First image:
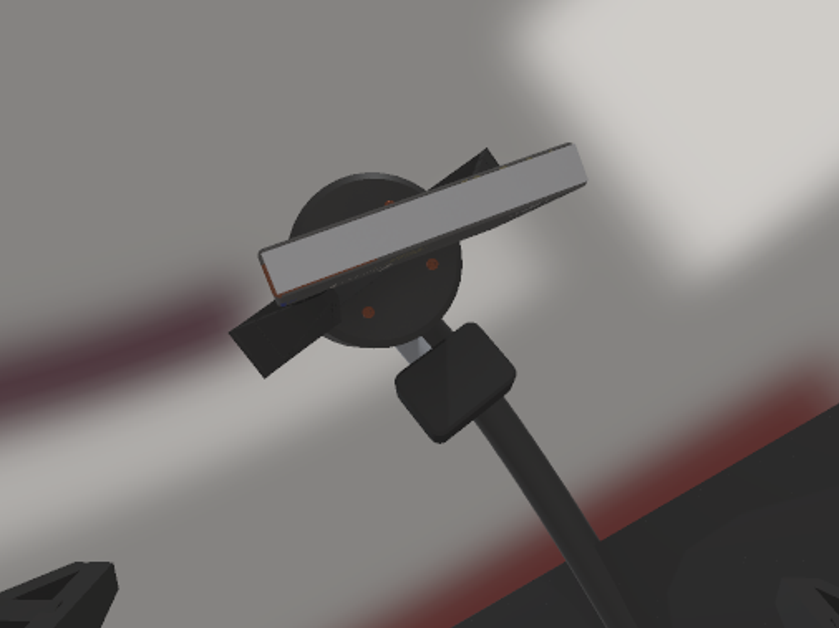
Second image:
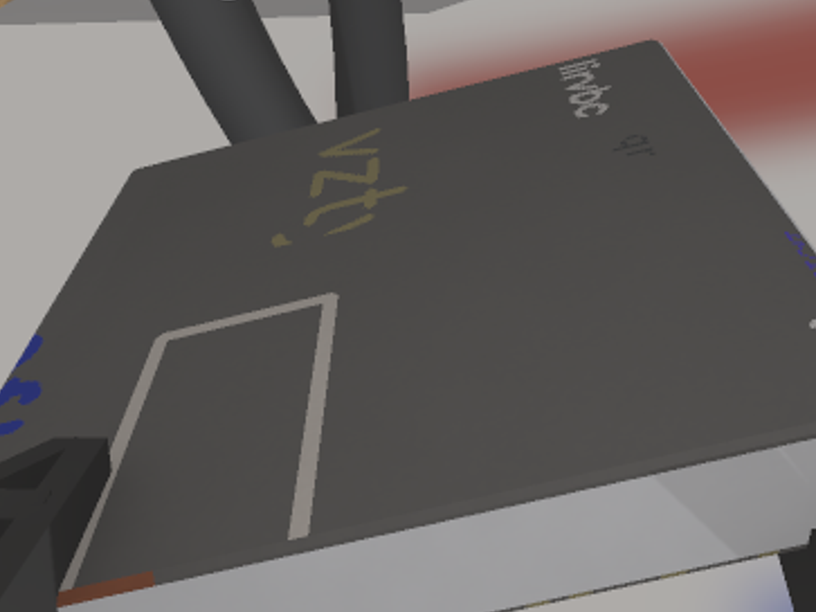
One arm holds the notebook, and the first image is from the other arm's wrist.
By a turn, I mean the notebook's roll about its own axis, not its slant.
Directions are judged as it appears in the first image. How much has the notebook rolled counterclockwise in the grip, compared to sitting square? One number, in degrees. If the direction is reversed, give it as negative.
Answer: -16
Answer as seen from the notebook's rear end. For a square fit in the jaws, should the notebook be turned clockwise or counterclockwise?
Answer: Clockwise
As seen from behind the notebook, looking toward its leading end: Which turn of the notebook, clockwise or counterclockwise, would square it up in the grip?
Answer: Clockwise
